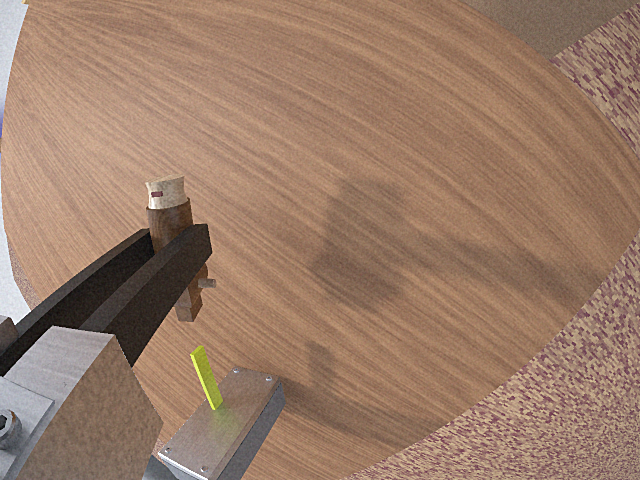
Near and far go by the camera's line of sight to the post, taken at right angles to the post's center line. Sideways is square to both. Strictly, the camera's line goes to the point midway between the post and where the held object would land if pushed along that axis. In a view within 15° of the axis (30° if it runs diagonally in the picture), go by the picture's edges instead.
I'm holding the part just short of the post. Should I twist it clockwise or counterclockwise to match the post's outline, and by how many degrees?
Clockwise, 19 degrees.
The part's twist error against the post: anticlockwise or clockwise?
The twist error is anticlockwise.
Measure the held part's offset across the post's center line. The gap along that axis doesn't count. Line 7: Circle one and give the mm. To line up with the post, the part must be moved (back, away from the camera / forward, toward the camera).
Back, away from the camera, 12.5 mm
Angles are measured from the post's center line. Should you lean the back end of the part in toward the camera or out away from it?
away
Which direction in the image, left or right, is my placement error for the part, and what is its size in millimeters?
Right, 3.1 mm
